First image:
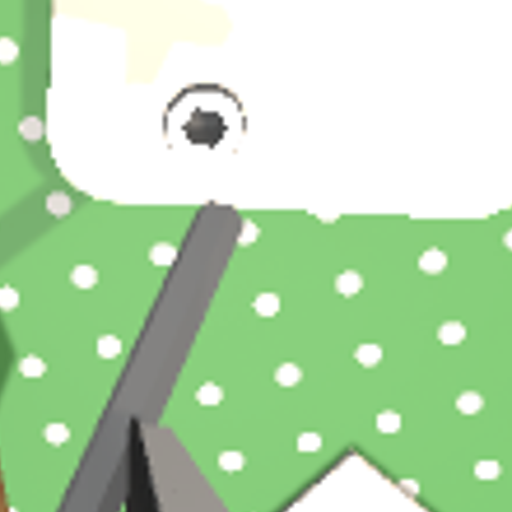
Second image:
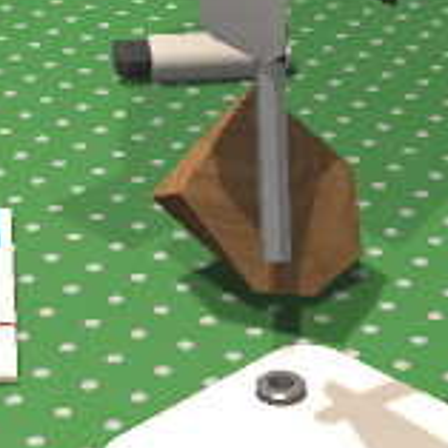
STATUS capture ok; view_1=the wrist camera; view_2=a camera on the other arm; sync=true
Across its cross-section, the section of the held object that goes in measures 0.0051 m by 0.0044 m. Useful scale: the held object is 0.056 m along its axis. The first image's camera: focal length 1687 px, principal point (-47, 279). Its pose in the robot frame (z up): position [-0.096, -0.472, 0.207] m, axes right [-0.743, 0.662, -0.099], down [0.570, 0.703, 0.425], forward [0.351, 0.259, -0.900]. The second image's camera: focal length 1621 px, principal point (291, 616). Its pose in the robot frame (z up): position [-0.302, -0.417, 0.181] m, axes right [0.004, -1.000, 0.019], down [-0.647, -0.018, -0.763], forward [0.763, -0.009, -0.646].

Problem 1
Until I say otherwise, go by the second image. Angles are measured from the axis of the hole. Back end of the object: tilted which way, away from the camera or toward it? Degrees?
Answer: Away from the camera, 27°

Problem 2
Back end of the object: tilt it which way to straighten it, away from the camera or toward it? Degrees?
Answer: Toward the camera, 27°

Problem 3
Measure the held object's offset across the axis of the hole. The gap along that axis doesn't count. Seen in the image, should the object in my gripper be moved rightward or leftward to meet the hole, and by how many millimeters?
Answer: Rightward, 1 mm

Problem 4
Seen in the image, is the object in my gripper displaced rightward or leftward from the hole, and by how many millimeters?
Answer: Leftward, 1 mm

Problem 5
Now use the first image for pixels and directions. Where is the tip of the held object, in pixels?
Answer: (221, 216)

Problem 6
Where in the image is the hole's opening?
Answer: (204, 128)

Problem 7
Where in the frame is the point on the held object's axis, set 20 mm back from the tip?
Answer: (156, 360)

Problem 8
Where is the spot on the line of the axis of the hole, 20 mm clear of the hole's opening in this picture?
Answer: (211, 197)

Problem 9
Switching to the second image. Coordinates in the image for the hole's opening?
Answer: (280, 382)

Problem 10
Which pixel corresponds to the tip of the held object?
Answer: (276, 262)

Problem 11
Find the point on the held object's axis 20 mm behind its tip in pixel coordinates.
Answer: (271, 136)

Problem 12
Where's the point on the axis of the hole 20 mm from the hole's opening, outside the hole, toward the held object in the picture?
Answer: (282, 279)

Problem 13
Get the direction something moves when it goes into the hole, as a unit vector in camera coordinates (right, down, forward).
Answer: [-0.02, 0.76, 0.65]

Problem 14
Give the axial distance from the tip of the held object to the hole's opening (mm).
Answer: 23

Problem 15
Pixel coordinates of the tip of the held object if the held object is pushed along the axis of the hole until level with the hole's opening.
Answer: (274, 382)

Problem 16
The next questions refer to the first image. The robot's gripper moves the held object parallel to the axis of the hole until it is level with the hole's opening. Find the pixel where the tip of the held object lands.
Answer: (212, 134)

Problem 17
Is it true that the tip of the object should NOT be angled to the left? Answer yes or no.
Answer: no

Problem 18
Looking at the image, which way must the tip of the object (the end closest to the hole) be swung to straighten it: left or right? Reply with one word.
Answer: left
